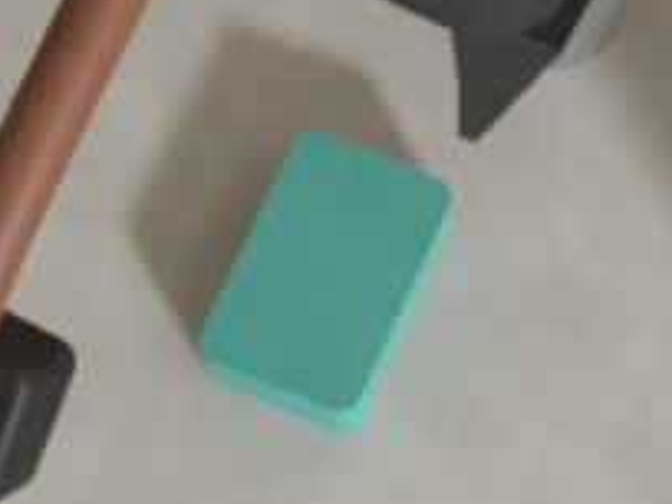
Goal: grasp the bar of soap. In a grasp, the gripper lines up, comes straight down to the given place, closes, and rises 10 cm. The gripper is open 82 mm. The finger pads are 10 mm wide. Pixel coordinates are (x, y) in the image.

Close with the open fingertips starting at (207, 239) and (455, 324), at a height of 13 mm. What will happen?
It's held firmly, and lifts cleanly.
